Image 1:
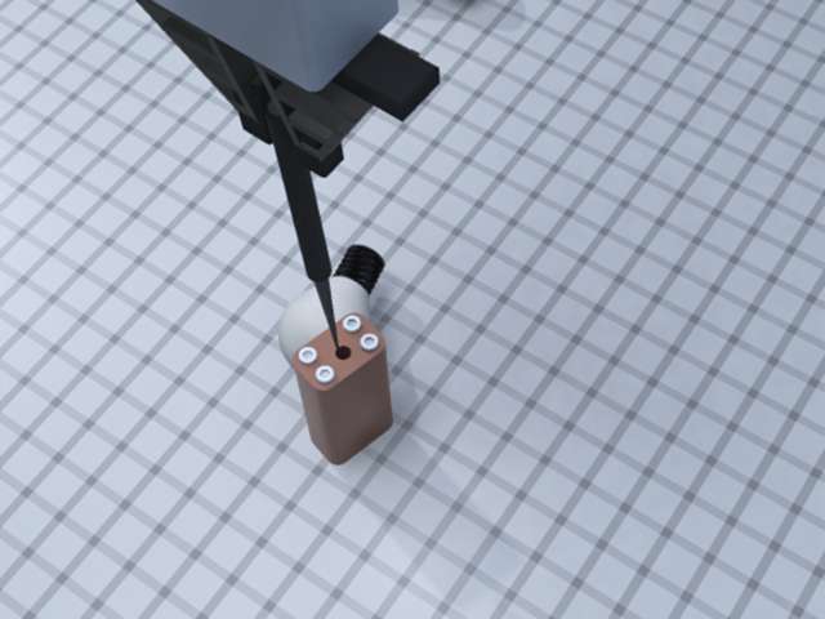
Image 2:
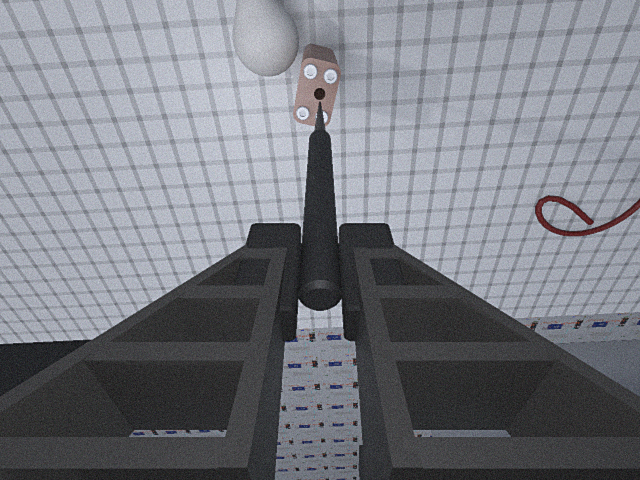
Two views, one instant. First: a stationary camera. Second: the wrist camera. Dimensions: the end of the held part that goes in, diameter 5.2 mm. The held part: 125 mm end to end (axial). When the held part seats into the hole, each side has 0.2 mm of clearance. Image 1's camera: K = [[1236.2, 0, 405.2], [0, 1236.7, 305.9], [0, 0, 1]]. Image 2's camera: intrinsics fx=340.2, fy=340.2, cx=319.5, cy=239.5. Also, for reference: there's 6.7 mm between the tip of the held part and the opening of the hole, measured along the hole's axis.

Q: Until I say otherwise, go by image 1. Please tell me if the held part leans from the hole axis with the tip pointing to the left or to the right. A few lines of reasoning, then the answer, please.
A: Tip at (337, 347)
50 mm back along its center line: (318, 267)
If it were straight, that would be at (324, 265)
The difference has a component of 5.9 px to the left
At about 3.34 px/mm, that's 5.9 / 3.34 = 1.8 mm
Its back end leans asin(1.8 / 50) = 2° that way, so its tip points to the right
So: Right
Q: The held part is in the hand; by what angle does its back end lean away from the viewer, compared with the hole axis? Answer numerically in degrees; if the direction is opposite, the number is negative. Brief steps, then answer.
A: If it were straight, the held part would be seen about 30° from end-on
It's seen about 30° from end-on
Its back end leans 30 - 30 = 0°
So: 0
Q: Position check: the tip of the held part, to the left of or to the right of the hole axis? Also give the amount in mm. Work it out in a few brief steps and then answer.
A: Tip at (337, 347), hole at (343, 352)
Gap along the axis ≈ 6.7 mm
Pushed straight in, it lands at (339, 357)
Its miss has a component of 4.9 px to the left
Scale that way ≈ 2.95 px/mm
Offset = 4.9 / 2.95 = 1.7 mm
So: Left, 1.7 mm
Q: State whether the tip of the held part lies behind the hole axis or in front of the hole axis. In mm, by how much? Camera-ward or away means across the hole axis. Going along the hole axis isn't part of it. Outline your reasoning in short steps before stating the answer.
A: Image 1: tip at (337, 347), hole at (343, 352)
Image 2: tip at (319, 102), hole at (319, 94)
Let g be the gap along the axis, d the offset away from image 1's camera, and s the offset to the right in image 1
s ≈ -1.7 mm
In image 1 it looks 2.0 mm out along the axis: 0.5 g + 0.87 d = 2.0
In image 2 it looks 3.6 mm out along the axis: 0.21 g - 0.71 d - 0.67 s = 3.6
Solving: g = 6.6 mm, d = -1.5 mm
So: In front, 1.5 mm
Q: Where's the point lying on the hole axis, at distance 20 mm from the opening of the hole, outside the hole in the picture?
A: (338, 322)
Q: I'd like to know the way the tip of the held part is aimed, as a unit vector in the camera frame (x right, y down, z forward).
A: [0.07, 0.51, 0.86]
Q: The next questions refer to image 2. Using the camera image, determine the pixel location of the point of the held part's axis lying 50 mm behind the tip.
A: (319, 142)
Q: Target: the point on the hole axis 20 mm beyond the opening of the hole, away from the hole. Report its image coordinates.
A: (320, 104)
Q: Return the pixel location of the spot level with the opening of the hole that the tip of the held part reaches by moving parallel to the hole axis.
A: (319, 99)
